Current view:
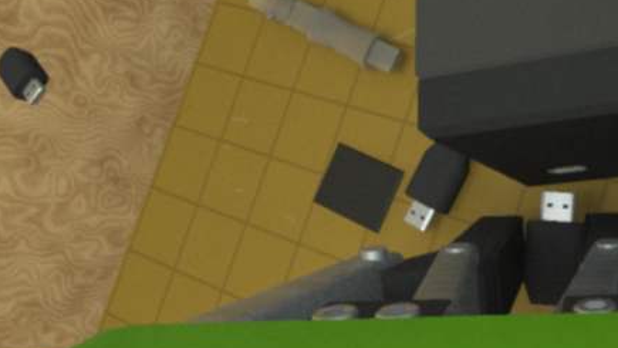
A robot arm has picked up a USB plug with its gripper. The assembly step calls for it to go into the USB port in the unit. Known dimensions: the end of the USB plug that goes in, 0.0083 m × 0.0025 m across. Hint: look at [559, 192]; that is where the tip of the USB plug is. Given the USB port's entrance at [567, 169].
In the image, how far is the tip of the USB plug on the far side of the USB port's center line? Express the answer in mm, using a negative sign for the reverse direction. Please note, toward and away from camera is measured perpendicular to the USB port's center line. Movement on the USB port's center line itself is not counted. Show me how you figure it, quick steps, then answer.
Tip at [559, 192], USB port at [567, 169]
Gap along the axis ≈ 6.8 mm
Pushed straight in, it lands at [558, 164]
Its miss has a component of 5.3 px closer to the camera
Scale that way ≈ 1.06 px/mm
Offset = 5.3 / 1.06 = 5.0 mm
Answer: -5.0
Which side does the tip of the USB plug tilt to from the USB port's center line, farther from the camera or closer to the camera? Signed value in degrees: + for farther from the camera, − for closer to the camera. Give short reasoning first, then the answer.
If it were straight, the USB plug would be seen about 77° from end-on
It's seen about 82° from end-on
Its tail end leans 82 - 77 = 5° farther from the camera, so its tip points closer to the camera
Answer: -5
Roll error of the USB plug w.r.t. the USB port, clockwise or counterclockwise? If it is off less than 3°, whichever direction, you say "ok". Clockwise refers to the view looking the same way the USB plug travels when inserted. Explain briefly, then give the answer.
Across its tip, its midline runs from [541, 191] to [576, 193]
Matched to the USB port, that would run from [543, 192] to [575, 192]
So it's rolled about 19° clockwise
Answer: clockwise
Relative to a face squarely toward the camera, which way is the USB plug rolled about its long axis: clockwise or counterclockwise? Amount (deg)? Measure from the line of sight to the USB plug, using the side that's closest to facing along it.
counterclockwise, 3°
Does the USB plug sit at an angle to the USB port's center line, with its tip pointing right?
yes
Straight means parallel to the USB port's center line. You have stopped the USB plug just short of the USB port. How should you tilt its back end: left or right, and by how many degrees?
Right, 5°
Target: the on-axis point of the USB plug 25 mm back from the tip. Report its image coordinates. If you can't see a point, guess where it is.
[551, 298]
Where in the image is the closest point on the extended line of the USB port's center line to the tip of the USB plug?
[567, 196]
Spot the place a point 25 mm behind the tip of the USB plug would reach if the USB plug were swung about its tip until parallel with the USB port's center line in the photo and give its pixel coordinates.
[561, 298]
